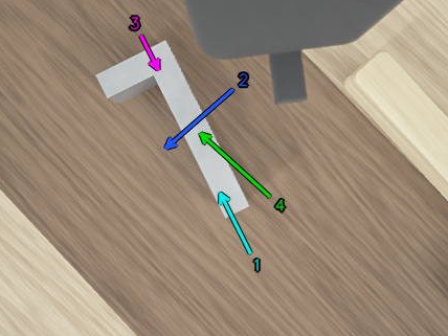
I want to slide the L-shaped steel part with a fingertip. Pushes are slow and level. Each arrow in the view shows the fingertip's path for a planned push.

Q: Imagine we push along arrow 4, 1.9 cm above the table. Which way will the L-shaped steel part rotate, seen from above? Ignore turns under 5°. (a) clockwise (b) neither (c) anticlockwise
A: a
